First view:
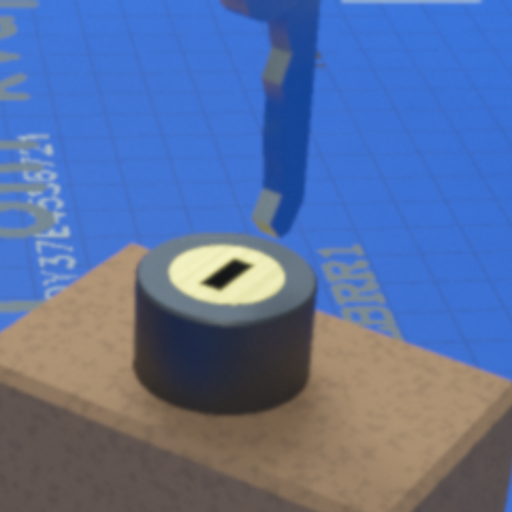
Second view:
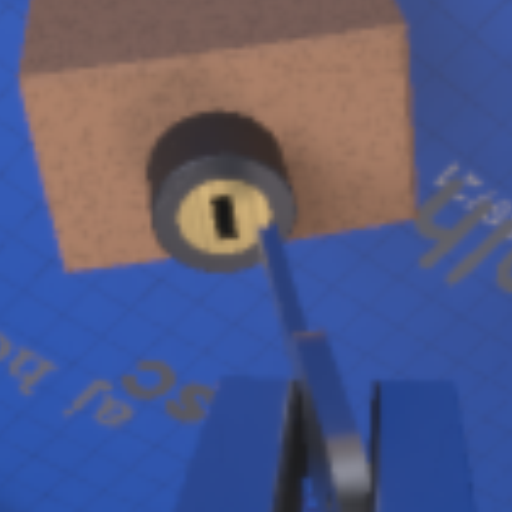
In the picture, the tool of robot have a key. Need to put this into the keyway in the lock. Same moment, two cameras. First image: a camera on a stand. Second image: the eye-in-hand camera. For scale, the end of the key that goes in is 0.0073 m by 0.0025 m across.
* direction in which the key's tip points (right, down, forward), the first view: [-0.07, 0.76, 0.64]
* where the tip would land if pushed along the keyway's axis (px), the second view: x=259, y=204
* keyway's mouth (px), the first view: x=227, y=274
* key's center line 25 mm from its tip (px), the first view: x=290, y=28
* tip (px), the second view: x=265, y=232
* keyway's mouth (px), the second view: x=224, y=217
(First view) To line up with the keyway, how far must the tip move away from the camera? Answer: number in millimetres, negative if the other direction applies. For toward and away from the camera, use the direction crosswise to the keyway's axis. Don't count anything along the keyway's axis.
1
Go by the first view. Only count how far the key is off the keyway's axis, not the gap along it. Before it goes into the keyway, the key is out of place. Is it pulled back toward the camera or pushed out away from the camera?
Pulled back
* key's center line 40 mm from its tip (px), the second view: x=328, y=449
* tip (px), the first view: x=275, y=231
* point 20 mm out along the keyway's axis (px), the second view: x=240, y=305
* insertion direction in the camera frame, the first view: [-0.08, 0.80, 0.59]
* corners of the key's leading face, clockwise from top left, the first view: x=261, y=231, x=271, y=223, x=290, y=231, x=279, y=239
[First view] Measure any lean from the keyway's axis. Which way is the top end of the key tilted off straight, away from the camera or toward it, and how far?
Toward the camera, 4 degrees
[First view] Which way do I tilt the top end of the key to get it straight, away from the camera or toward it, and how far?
Away from the camera, 4 degrees
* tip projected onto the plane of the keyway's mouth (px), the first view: x=271, y=284
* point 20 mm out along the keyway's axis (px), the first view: x=236, y=115
